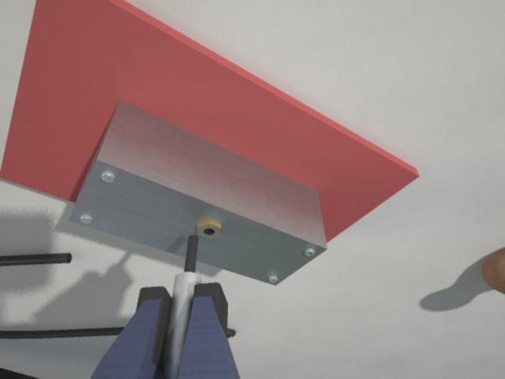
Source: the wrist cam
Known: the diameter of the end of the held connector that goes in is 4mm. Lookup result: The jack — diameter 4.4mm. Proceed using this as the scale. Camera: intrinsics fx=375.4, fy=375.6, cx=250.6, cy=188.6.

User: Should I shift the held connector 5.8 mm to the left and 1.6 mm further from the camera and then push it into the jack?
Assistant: Not yet. That move goes the wrong way. Shift the held connector 5.8 mm to the right and 1.6 mm further from the camera. Then slide it straight in.

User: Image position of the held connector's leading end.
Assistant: (193,236)

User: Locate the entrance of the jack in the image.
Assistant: (209,231)

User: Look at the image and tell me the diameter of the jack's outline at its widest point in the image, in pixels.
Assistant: 11

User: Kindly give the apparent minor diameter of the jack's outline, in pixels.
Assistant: 6

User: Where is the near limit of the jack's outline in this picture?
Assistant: (209,228)

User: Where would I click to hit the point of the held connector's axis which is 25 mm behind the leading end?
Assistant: (186,297)

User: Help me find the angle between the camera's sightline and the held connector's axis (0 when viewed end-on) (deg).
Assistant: 55

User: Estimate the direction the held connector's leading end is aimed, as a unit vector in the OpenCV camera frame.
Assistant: [0.00, -0.73, 0.68]

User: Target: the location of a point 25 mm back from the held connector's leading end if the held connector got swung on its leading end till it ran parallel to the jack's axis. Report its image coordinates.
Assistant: (186,297)

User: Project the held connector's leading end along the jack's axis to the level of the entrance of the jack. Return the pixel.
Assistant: (194,227)

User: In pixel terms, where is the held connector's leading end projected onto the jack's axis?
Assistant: (208,240)
